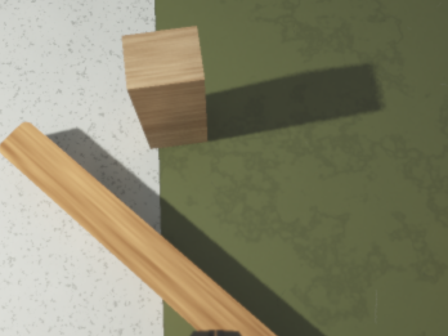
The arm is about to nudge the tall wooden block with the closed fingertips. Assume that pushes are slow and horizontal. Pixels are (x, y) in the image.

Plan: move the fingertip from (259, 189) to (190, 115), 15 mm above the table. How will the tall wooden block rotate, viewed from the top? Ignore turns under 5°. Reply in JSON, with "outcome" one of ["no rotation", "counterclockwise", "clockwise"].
{"outcome": "counterclockwise"}
